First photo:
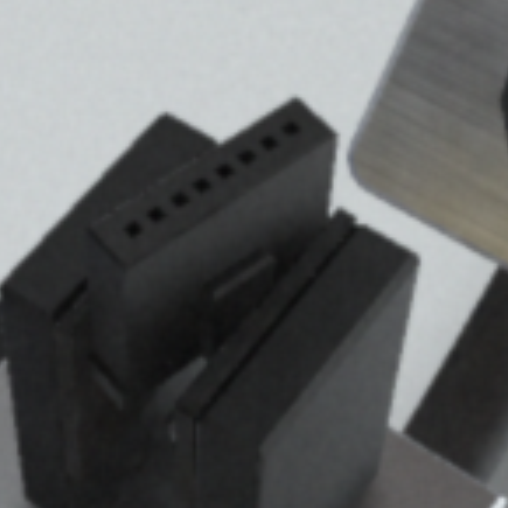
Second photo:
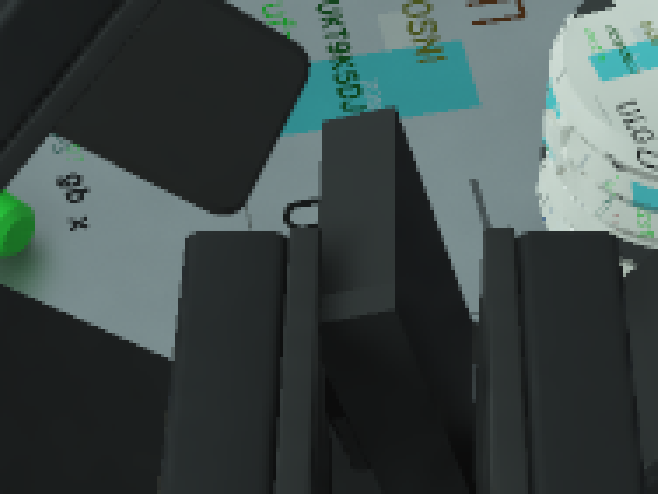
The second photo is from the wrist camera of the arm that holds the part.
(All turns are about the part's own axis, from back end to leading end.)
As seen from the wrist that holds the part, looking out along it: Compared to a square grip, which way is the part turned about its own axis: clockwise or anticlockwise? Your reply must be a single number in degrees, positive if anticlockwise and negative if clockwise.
15.4
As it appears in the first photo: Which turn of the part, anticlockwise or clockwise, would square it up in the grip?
anticlockwise
